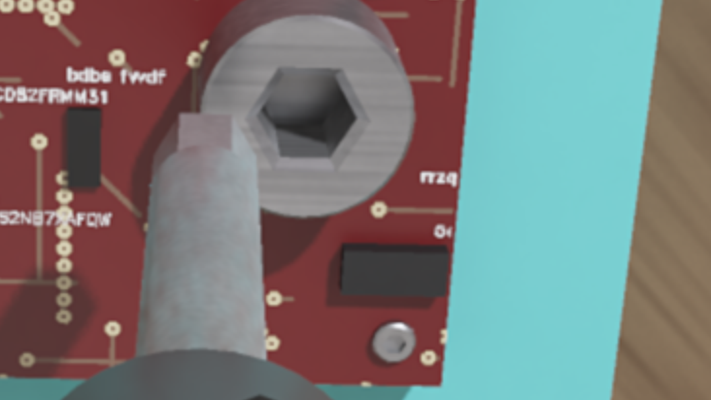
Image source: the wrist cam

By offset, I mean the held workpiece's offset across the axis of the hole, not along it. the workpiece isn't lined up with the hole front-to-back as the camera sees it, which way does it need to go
back, away from the camera
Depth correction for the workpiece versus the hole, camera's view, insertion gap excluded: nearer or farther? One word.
farther
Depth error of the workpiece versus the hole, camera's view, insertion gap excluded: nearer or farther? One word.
nearer
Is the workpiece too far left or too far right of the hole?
left
